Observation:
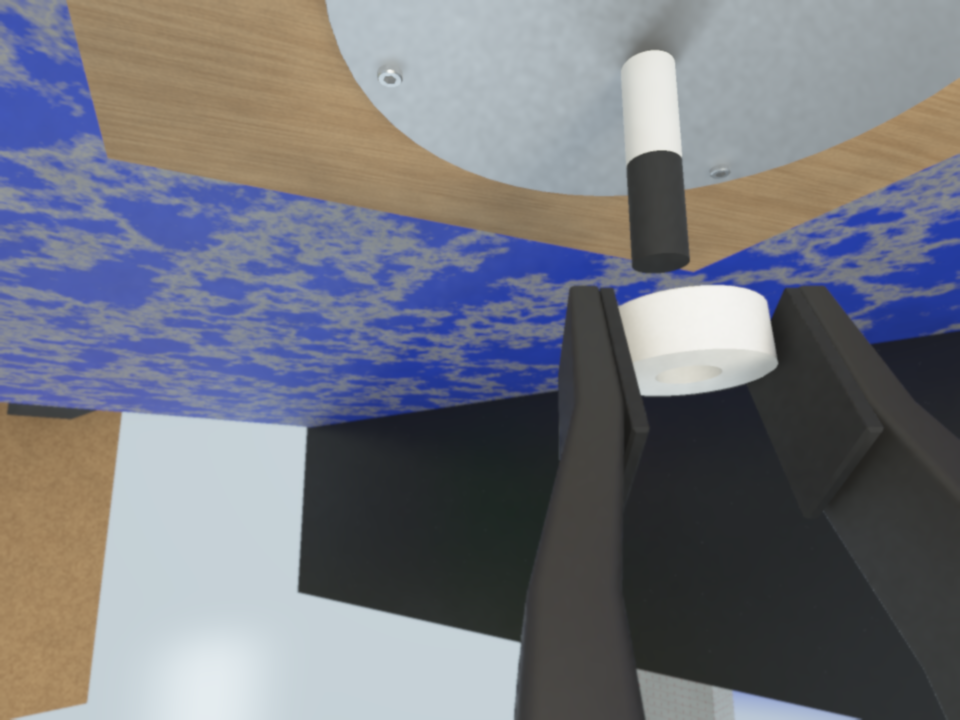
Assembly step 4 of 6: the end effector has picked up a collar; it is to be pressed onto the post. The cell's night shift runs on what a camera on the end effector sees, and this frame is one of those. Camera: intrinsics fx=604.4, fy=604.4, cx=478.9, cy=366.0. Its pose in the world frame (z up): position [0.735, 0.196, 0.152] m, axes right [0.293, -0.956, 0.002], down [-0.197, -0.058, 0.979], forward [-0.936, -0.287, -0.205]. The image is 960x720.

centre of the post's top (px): (660, 263)
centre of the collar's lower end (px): (680, 318)
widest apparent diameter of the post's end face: 58 px
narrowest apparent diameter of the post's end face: 20 px
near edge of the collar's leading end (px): (679, 287)
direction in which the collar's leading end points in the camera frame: [-0.03, -0.95, 0.30]
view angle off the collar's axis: 69.8°
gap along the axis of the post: 10.2 mm
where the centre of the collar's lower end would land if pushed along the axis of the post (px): (676, 264)

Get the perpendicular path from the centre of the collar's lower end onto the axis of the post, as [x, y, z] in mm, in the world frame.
[-0.4, 3.2, 0.0]

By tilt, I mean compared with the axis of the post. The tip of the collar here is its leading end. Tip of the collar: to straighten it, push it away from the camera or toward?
Toward

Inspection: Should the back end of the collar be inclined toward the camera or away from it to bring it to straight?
The back end should be inclined 4.8° away from the camera.

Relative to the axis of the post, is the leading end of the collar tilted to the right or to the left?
left

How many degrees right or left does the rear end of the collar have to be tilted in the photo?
3.0° left.

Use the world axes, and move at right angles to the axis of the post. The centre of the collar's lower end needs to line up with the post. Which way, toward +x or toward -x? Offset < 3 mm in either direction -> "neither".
neither

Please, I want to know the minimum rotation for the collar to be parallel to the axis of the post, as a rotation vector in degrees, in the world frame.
[0, -6, 0]

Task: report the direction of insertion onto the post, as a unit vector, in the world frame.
[0.00, 0.00, -1.00]

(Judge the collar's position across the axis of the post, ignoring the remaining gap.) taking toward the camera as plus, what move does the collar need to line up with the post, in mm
+1.5 mm

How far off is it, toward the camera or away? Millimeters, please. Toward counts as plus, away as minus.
-1.5 mm
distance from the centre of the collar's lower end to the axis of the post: 3.2 mm
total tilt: 5.7°
